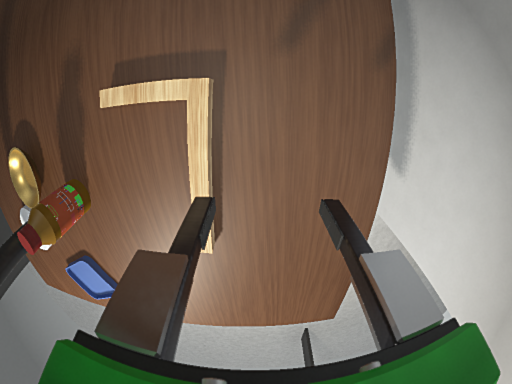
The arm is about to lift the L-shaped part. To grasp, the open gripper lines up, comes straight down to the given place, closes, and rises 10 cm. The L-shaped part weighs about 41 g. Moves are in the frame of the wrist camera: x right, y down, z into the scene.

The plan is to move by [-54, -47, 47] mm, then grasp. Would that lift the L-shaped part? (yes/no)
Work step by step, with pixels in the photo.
Open fingertips: [166, 145] and [236, 144]
Their height above the table: 6 mm
Way in: clear.
The fingers overlap it by 11 mm from their tips.
Width at the pads: 15 mm
Once gripped, the pads press on it head-on.
Weight: about 41 g
Center of mass: [180, 148], 18 mm horizontally from the middle of where it's gripped
The pads can hold that.
Answer: yes

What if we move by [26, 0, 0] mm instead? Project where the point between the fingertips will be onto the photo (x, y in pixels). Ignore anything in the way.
[312, 204]

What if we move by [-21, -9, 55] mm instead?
[239, 189]
